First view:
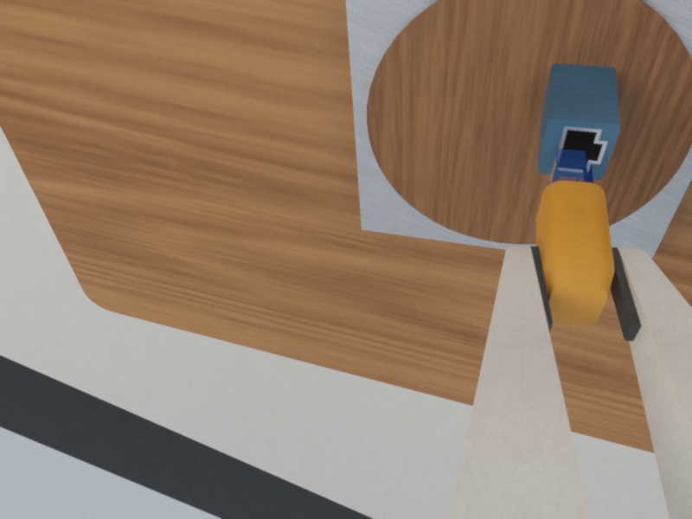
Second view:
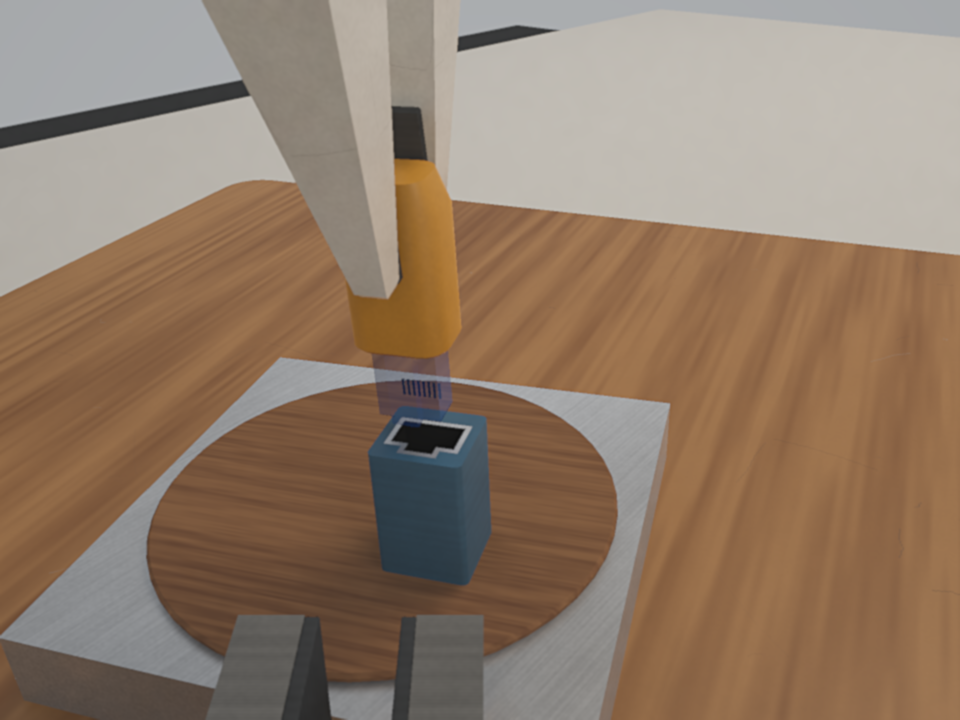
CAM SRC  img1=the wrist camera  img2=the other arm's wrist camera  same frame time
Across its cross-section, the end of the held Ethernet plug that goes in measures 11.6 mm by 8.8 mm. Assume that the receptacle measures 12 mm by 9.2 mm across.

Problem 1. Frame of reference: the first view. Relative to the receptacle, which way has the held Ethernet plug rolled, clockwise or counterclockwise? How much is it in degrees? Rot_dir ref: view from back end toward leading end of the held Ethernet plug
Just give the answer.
0°

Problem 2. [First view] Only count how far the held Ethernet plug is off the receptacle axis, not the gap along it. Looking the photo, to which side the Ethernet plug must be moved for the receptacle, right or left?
Right

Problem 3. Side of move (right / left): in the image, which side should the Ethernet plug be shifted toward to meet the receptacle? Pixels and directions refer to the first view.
Right

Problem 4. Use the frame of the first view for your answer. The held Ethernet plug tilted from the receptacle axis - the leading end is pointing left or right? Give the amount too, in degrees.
Left, 3°

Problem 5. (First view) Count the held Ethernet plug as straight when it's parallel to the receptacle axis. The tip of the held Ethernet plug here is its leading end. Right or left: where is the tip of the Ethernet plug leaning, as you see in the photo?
left

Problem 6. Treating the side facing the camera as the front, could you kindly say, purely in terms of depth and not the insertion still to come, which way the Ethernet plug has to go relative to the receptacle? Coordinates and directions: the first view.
Toward the front
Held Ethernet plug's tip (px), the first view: (566, 167)
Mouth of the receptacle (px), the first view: (576, 150)
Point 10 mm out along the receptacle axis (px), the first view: (576, 175)
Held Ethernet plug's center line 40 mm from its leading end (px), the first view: (574, 287)
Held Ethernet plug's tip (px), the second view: (416, 408)
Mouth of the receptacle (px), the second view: (428, 435)
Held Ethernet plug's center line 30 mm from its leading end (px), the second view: (399, 258)
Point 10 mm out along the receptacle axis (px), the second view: (424, 387)
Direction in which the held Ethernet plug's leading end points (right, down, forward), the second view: [0.06, 0.85, 0.53]
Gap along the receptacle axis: 4.0 mm
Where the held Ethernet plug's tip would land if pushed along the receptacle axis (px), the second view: (418, 427)
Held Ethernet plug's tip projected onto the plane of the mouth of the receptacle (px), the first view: (566, 158)
